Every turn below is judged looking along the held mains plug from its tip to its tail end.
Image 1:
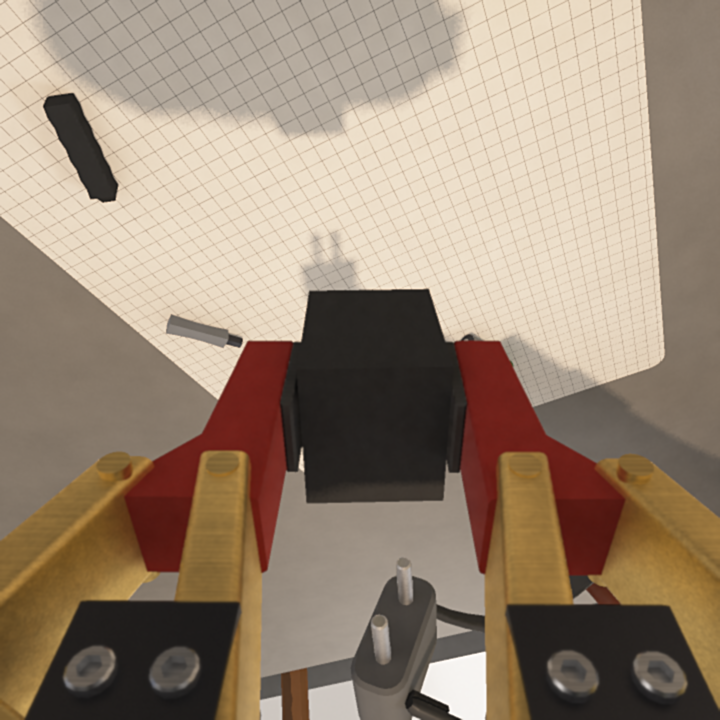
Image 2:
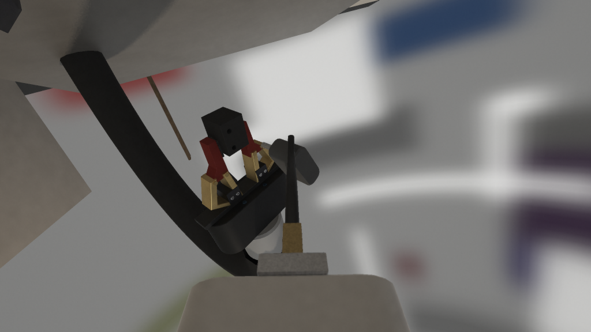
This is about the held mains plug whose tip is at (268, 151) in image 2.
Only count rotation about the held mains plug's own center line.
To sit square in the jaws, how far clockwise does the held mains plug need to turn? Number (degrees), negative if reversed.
-29

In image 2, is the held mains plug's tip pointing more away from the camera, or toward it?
away
